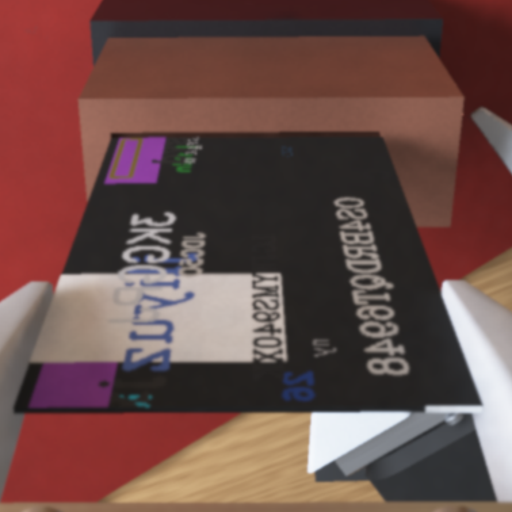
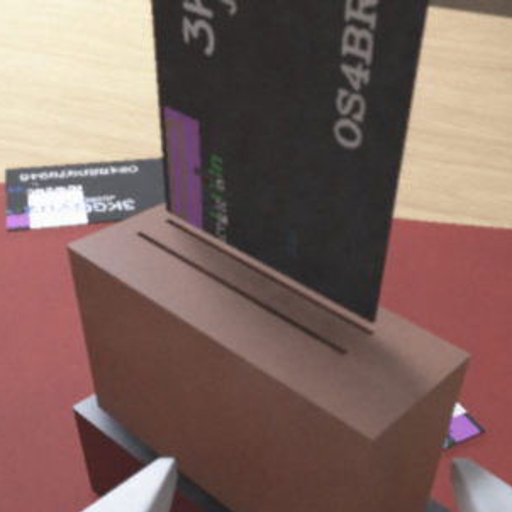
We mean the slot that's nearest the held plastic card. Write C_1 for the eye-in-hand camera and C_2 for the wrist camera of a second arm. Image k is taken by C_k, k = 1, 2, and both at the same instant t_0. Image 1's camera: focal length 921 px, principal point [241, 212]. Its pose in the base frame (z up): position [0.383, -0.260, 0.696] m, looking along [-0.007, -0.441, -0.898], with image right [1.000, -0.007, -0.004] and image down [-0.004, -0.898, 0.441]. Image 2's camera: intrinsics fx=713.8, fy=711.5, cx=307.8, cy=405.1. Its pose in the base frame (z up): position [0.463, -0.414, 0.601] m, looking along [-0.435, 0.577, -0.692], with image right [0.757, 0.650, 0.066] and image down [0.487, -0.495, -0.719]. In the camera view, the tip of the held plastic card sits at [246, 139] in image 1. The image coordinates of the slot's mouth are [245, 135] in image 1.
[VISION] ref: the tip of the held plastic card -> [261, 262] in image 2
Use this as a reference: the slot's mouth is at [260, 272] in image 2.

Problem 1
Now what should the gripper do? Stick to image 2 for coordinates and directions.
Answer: It's lined up and straight, so push it straight in.
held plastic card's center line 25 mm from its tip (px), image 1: [247, 191]
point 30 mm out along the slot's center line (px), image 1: [246, 199]
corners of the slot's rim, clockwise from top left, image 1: [114, 132], [377, 131], [377, 138], [114, 139]
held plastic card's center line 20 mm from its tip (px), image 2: [264, 163]
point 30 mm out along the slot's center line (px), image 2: [264, 118]
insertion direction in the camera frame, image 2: [-0.07, 0.72, 0.69]
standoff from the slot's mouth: 2.2 mm
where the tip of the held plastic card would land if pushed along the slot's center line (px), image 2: [261, 272]
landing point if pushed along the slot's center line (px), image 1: [246, 135]
